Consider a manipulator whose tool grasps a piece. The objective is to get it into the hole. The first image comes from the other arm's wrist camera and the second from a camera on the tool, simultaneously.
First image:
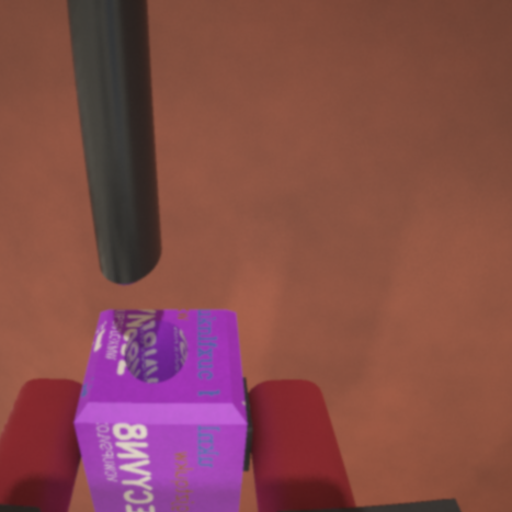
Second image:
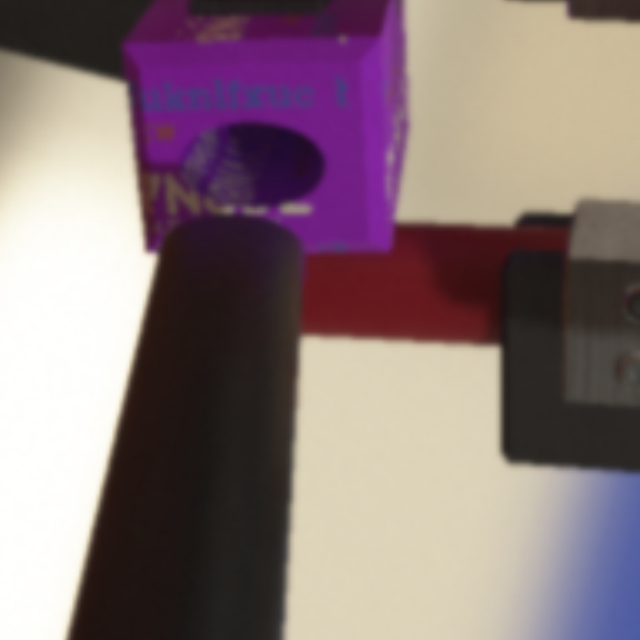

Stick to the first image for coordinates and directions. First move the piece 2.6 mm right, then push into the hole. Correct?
No. Tilt the piece's rear end 5° away from the camera, pivoting on its leading end. Turn it 4° counterclockwise, as seen from its rear end. Then make that move, and slide it straight in.
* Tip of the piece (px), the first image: (131, 257)
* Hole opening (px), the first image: (156, 349)
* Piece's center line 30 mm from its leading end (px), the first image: (110, 29)
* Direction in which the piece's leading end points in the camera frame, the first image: [0.02, 0.77, 0.64]
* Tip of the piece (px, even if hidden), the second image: (231, 250)
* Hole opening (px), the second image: (252, 165)
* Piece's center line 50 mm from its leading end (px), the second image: (186, 560)
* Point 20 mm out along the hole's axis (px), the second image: (221, 243)
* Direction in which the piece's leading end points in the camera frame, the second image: [0.06, -0.55, 0.83]
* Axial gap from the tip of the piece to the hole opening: 15.6 mm
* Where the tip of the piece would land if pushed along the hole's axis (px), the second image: (254, 190)
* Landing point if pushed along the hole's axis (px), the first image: (138, 349)
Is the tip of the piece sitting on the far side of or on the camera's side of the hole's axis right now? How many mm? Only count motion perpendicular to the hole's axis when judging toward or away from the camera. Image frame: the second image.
Far side, 2.4 mm
